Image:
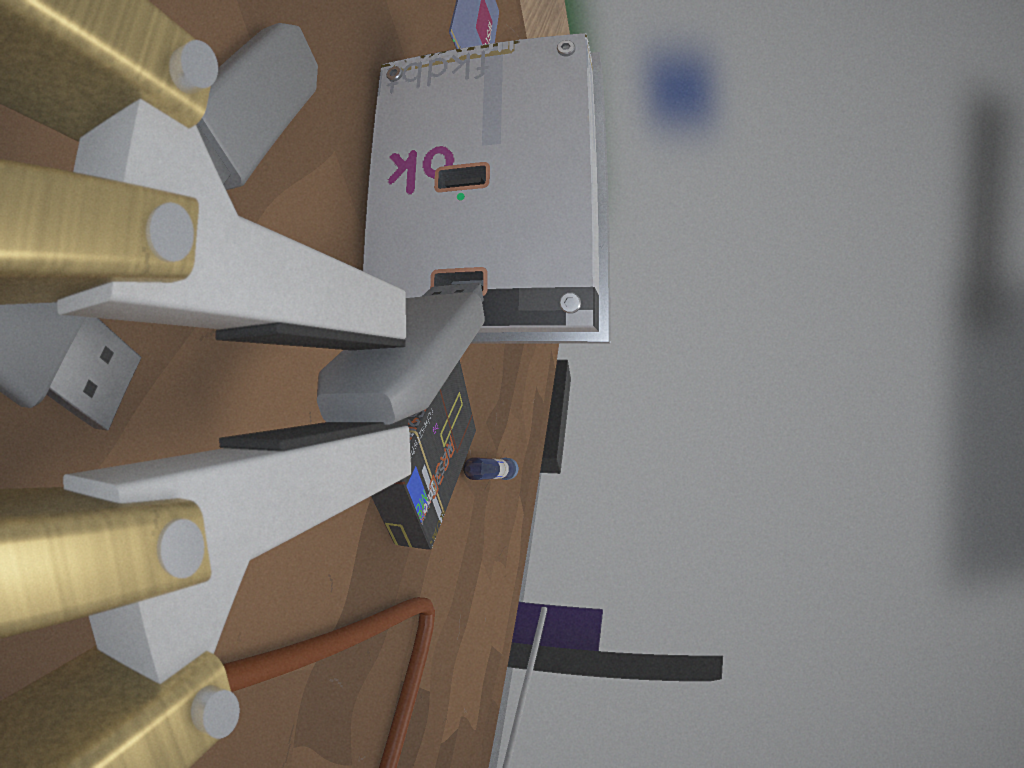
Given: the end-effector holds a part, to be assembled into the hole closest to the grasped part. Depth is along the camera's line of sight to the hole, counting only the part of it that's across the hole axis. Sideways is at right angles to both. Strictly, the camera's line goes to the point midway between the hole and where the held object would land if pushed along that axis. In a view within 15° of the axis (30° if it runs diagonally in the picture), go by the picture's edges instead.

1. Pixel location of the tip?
[457, 293]
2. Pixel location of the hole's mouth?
[458, 282]
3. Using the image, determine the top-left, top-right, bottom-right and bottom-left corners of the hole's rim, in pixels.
[434, 273], [483, 270], [483, 292], [433, 294]
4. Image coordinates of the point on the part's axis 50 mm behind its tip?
[358, 404]
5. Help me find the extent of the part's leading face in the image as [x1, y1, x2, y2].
[431, 282, 484, 304]
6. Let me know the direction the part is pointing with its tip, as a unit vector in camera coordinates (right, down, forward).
[0.20, -0.47, 0.86]
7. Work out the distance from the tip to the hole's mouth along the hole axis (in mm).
7 mm
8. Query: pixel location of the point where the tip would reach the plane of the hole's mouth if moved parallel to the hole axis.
[467, 297]
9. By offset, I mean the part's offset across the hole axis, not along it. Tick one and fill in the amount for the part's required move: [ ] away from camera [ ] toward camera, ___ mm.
Away from camera, 4 mm
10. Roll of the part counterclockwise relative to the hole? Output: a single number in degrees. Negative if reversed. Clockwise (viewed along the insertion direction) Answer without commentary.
+3
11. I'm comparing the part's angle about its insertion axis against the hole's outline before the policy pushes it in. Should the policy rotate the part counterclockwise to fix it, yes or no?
No.
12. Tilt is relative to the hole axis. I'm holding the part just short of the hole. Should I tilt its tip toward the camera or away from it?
Toward the camera.
